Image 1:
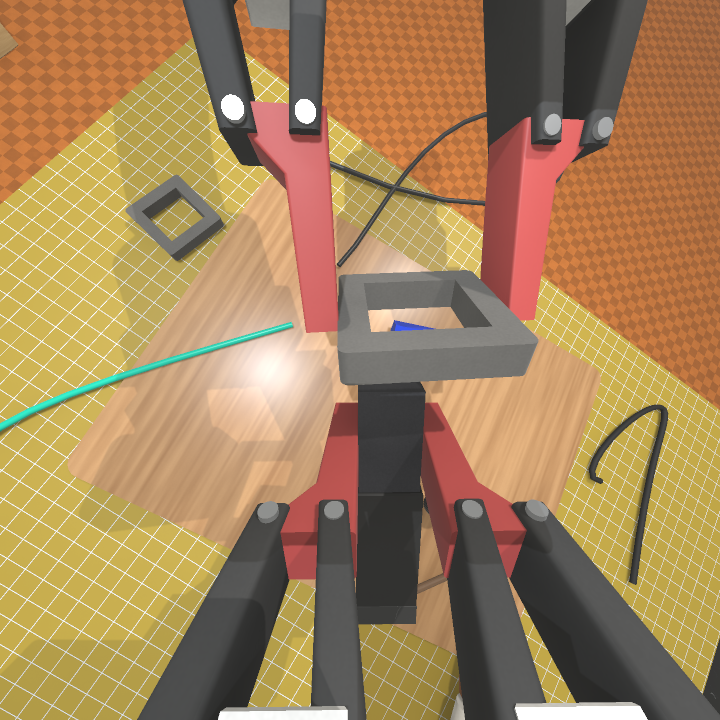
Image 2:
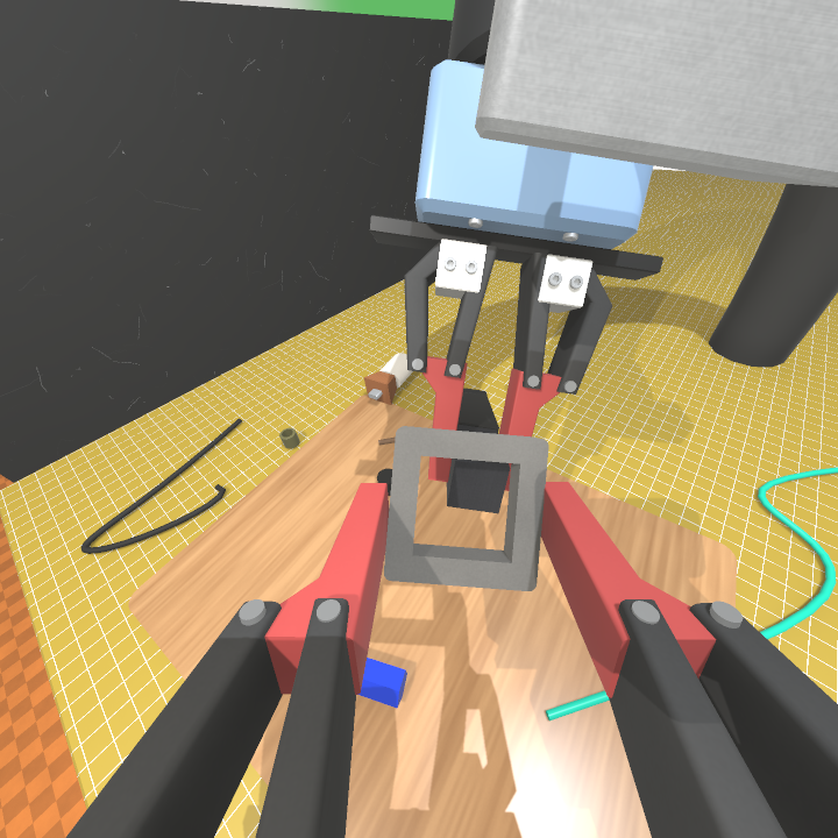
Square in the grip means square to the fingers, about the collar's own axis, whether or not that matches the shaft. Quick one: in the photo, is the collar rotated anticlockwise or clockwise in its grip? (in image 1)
It's rotated clockwise in its grip.
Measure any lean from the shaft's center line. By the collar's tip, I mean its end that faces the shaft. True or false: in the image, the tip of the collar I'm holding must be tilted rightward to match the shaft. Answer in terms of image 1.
True
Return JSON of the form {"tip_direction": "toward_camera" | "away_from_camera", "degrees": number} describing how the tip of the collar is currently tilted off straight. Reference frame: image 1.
{"tip_direction": "away_from_camera", "degrees": 21}
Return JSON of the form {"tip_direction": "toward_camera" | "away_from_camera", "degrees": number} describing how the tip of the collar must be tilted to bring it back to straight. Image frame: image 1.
{"tip_direction": "toward_camera", "degrees": 21}
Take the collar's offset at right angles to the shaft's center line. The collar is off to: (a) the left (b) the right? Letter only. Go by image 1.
b
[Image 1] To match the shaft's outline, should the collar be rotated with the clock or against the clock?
with
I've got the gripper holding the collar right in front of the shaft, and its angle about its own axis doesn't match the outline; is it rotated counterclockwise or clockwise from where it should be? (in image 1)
It's rotated 3° counterclockwise from where it should be.
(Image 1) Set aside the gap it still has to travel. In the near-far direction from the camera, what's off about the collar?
It's too near the camera.
